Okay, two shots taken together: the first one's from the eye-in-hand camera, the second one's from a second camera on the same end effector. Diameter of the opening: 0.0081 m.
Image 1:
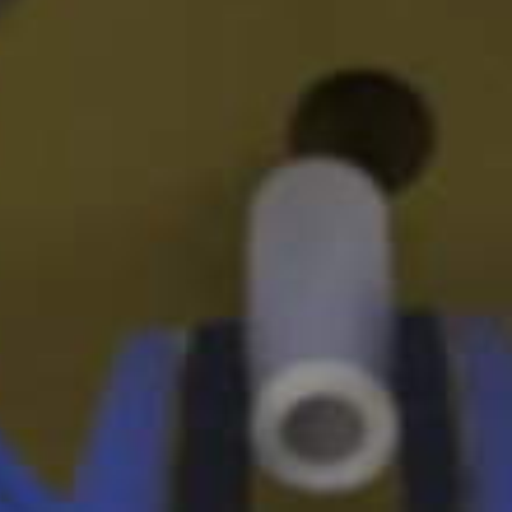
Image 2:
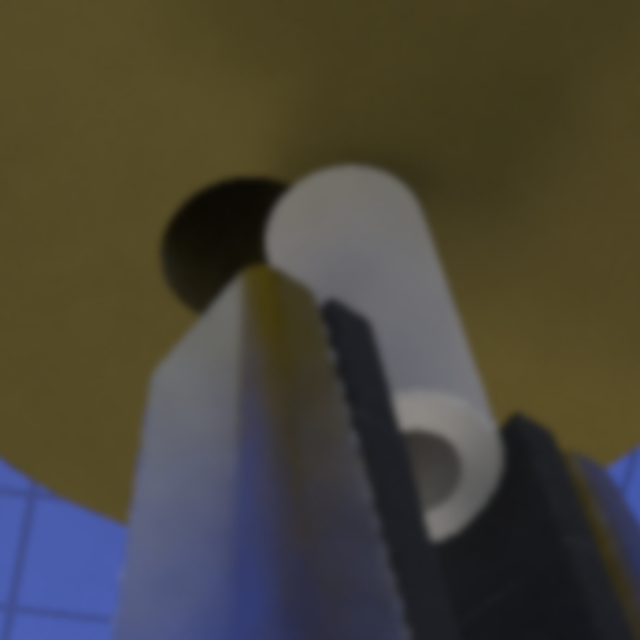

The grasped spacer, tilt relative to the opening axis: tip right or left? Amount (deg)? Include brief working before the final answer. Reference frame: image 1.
Tip at x=318, y=219
20 mm back along its center line: x=323, y=427
If it were straight, that would be at x=319, y=426
The difference has a component of 4.1 px right
At about 21.05 px/mm, that's 4.1 / 21.05 = 0.2 mm
Its back end leans asin(0.2 / 20) = 1° that way, so its tip points left
So: 1 degree left
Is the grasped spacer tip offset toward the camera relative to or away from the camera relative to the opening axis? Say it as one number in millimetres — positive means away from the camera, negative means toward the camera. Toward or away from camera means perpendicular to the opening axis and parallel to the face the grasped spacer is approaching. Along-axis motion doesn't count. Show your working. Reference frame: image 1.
Image 1: tip at x=318, y=219, opening at x=361, y=136
Image 2: tip at x=345, y=236, opening at x=245, y=251
Let g be the gap along the axis, d the offset away from image 1's camera, and s the offset to the right in image 1
s ≈ -2.4 mm
In image 1 it looks 4.4 mm out along the axis: 0.46 g + 0.89 d + 0.02 s = 4.4
In image 2 it looks 0.1 mm out along the axis: 0.48 g - 0.57 d - 0.67 s = 0.1
Solving: g = 1.7 mm, d = 4.1 mm
So: 4.1
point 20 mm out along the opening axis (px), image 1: x=367, y=332
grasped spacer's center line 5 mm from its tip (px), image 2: x=359, y=287
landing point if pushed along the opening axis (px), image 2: x=340, y=219
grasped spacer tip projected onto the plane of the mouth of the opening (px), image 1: x=318, y=202
